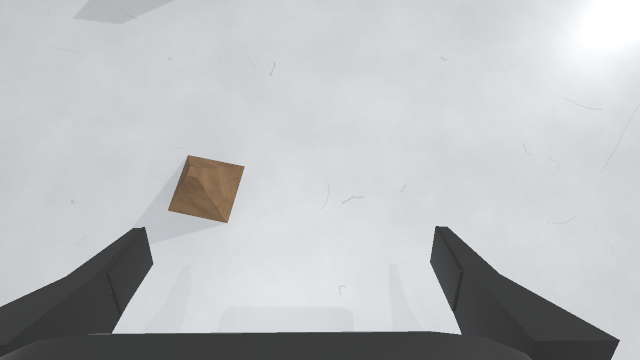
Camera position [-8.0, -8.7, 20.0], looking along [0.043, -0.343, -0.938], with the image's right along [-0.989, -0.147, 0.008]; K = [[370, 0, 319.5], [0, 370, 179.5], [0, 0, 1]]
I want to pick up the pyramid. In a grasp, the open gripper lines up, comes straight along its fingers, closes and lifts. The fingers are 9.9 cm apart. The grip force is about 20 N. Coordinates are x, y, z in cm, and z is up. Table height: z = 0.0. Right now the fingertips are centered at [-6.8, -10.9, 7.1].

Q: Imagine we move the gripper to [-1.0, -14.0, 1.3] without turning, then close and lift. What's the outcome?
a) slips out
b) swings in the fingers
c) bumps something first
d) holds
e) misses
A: a

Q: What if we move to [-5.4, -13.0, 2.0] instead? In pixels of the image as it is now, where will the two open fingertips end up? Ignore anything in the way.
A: [179, 219] and [377, 218]

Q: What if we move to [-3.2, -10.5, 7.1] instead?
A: [46, 241] and [329, 240]

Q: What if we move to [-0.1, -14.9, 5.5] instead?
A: [44, 139] and [273, 139]

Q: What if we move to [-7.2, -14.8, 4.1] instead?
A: [211, 175] and [426, 174]
